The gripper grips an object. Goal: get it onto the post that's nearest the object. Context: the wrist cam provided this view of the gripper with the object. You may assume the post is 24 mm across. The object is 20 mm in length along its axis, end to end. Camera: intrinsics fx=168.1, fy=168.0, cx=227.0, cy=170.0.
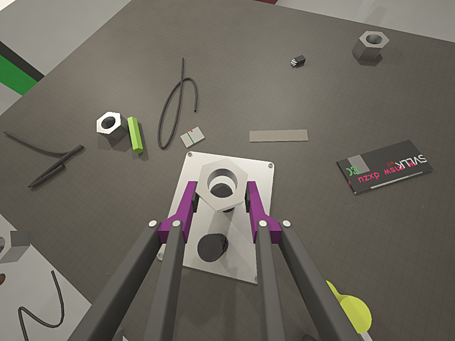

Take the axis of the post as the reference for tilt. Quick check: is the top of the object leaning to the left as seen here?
No.
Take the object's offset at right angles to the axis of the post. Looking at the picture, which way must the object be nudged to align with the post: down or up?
Down
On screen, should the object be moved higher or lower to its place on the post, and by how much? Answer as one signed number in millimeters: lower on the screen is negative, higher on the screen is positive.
-2 mm
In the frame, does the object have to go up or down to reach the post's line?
It has to go down in the frame.
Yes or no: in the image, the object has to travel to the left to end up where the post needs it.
Yes
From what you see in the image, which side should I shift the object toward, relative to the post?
The left
